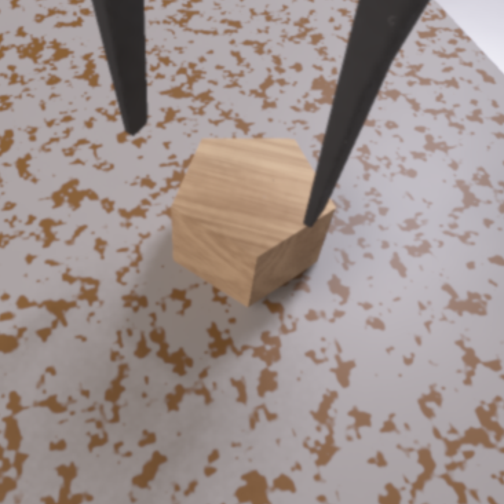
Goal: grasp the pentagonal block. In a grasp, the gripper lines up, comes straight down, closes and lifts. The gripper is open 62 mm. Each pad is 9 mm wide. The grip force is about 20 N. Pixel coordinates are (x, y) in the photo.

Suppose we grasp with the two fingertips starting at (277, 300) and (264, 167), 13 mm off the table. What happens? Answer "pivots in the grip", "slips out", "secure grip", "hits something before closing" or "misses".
secure grip
